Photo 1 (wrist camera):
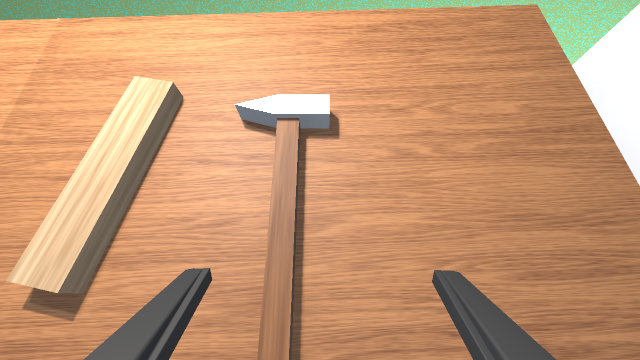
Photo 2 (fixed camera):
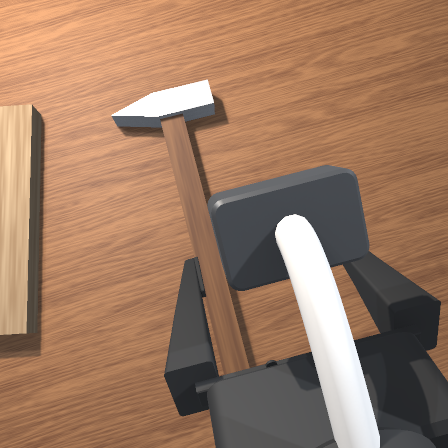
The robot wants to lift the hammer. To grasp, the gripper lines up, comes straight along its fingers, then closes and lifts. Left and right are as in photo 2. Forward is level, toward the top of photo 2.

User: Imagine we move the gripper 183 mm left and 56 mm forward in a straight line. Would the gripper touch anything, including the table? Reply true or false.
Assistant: false
